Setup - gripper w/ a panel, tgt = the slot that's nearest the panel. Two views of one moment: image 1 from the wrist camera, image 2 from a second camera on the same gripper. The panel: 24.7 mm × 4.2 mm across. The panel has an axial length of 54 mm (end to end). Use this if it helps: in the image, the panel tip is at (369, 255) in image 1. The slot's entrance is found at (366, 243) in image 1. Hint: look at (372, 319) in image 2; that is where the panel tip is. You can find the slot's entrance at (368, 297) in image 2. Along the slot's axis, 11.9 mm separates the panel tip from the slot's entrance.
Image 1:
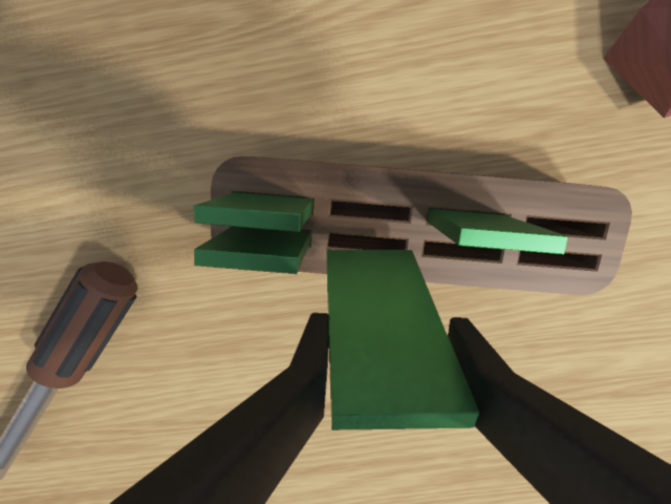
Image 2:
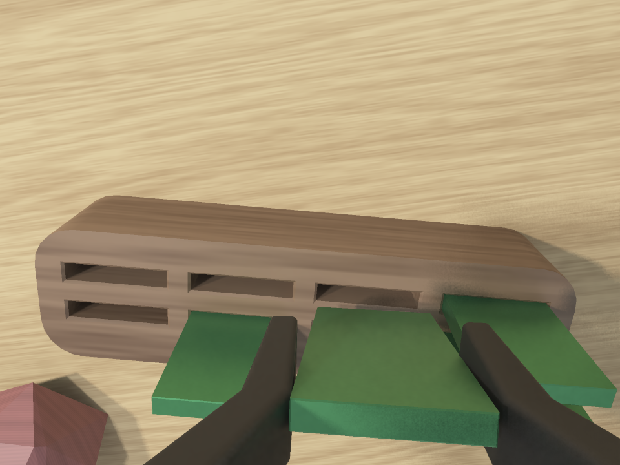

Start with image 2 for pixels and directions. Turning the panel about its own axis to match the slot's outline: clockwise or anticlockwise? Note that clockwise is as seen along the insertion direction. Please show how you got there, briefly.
Across its tip, its midline runs from (317, 315) to (429, 322)
Matched to the slot, that would run from (317, 312) to (429, 325)
So it's rolled about 3° anticlockwise
Answer: Clockwise

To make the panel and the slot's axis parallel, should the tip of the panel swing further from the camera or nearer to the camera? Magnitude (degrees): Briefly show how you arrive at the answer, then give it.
If it were straight, the panel would be seen about 31° from end-on
It's seen about 13° from end-on
Its rear end leans 31 - 13 = 18° nearer to the camera, so its tip points further from the camera
Answer: Nearer, 18°
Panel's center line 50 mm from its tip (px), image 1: (400, 402)
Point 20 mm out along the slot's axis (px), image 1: (371, 259)
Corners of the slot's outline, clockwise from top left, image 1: (328, 233), (406, 239), (404, 253), (327, 247)
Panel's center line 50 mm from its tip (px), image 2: (389, 409)
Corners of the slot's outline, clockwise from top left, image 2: (317, 285), (420, 293), (417, 310), (315, 301)
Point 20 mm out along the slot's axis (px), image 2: (375, 343)
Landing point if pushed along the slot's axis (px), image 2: (368, 294)
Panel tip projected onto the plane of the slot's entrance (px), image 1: (366, 246)

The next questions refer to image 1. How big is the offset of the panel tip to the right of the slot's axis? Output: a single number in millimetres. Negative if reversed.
-0.1
